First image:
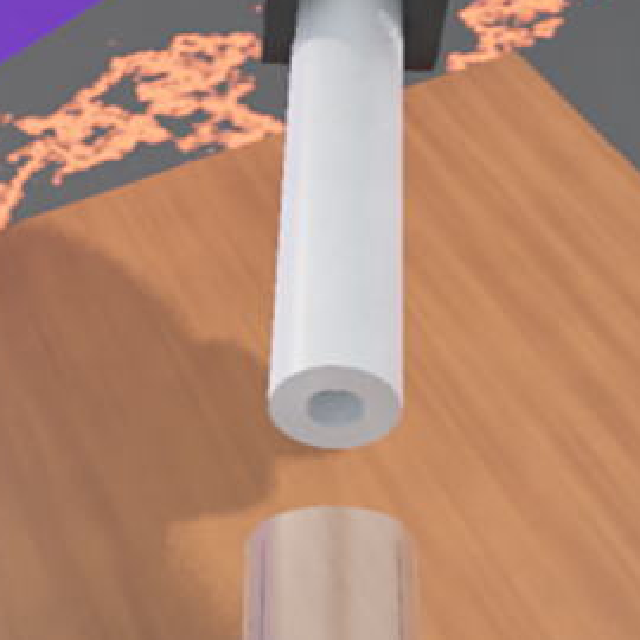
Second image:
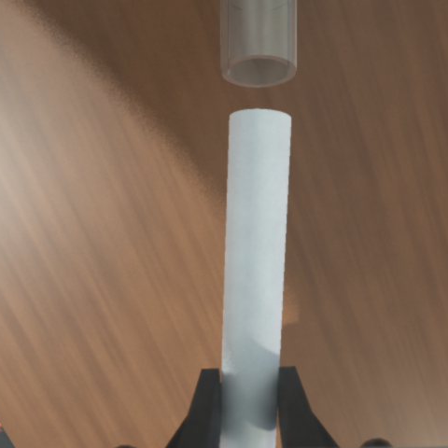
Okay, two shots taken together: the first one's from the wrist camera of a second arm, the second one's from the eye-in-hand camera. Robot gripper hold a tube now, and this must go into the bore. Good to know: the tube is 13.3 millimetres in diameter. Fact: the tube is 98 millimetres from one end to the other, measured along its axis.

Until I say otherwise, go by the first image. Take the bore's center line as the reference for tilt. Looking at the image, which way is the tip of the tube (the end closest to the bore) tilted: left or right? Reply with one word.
left
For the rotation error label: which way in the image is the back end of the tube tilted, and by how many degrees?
Right, 2°
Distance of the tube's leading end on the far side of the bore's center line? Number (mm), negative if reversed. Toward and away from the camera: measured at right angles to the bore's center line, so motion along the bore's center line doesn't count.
-7
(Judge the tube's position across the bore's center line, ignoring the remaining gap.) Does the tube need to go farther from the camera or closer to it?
Farther from the camera, by 7 mm.
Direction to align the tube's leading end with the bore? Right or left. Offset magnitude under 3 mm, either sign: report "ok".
ok
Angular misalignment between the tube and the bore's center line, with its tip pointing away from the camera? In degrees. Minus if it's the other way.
-3
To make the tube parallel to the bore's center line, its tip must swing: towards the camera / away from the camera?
away
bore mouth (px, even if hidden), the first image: [330, 549]
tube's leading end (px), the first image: [334, 408]
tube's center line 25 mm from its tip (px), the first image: [340, 229]
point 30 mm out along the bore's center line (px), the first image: [328, 313]
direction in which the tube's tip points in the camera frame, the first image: [-0.04, 0.86, -0.51]
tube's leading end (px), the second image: [260, 118]
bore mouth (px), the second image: [258, 72]
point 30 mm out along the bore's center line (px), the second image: [258, 206]
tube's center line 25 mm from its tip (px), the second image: [255, 236]
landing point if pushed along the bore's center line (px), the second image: [260, 58]
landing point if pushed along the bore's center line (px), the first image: [336, 515]
